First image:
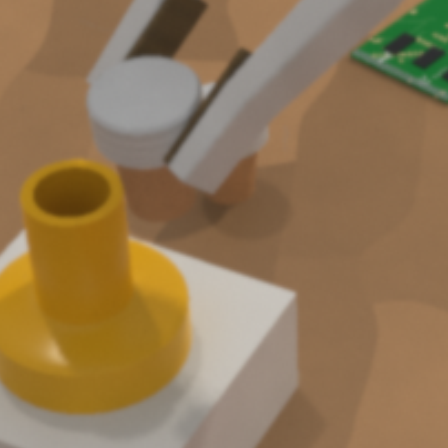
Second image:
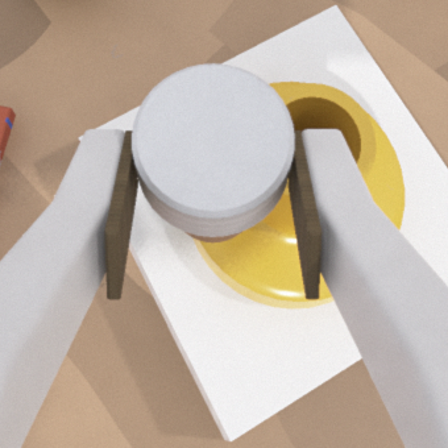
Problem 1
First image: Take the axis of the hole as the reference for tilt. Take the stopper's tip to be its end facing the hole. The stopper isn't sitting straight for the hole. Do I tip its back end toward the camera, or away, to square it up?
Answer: Away
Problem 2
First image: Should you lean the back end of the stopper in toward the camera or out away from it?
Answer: away
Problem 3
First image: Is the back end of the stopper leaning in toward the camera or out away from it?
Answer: toward
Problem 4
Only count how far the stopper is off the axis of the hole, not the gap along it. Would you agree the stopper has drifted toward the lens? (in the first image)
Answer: Yes
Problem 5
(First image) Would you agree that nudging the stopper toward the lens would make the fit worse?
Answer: Yes
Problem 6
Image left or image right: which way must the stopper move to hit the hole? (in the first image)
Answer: Image left
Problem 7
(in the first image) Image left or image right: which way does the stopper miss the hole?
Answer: Image right
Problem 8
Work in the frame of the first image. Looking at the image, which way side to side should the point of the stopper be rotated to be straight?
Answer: Left
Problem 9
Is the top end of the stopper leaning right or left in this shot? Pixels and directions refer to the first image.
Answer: Left.
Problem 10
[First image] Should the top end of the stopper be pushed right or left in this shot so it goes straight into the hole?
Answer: Right.
